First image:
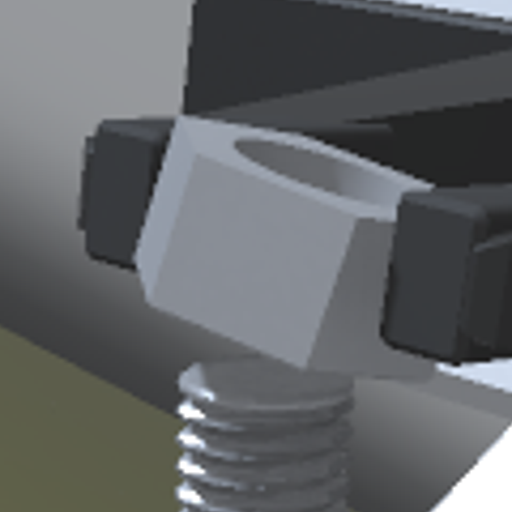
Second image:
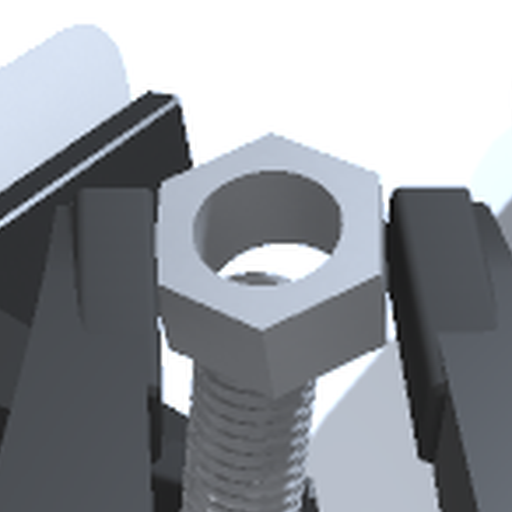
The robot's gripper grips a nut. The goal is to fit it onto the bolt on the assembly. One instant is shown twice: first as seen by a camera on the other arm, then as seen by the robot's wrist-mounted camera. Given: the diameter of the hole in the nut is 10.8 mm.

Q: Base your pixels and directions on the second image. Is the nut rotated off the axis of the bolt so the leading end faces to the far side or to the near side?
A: far side
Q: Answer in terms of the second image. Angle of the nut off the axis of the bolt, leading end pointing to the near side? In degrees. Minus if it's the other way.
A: -13
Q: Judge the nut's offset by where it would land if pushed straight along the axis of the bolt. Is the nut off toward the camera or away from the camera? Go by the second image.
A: toward the camera
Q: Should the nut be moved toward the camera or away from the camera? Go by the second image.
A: away from the camera
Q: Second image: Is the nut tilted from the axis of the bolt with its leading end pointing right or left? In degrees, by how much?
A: 10° right
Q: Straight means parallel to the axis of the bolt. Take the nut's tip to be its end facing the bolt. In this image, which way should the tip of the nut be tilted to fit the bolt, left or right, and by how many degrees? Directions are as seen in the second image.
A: Left, 10 degrees
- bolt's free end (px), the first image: (267, 375)
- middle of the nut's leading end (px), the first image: (277, 322)
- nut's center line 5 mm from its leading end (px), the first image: (307, 235)
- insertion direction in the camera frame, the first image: [0.01, 0.91, 0.42]
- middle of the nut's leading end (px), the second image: (279, 299)
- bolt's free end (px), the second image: (261, 309)
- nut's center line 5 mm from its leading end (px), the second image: (272, 257)
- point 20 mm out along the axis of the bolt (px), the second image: (284, 93)
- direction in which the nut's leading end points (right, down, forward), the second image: [0.19, 0.68, 0.71]
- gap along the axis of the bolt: 2.5 mm
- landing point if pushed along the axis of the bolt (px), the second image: (276, 324)
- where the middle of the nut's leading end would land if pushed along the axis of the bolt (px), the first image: (276, 366)
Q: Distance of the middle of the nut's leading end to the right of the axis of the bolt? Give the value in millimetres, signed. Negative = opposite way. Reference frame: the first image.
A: 0.5
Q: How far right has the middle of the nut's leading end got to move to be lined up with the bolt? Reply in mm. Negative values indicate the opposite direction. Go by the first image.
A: -0.5
